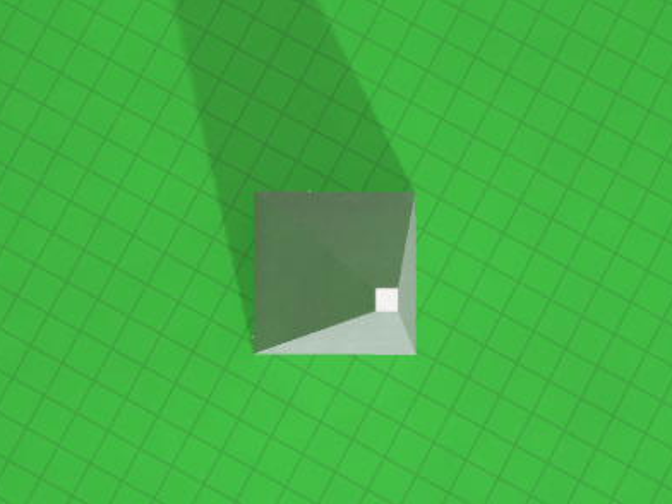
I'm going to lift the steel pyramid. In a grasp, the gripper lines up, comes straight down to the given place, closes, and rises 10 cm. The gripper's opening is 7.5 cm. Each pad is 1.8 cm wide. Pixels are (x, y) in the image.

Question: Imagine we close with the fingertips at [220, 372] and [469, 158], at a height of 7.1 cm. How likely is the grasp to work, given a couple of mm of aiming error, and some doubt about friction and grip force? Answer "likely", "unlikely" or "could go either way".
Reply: could go either way
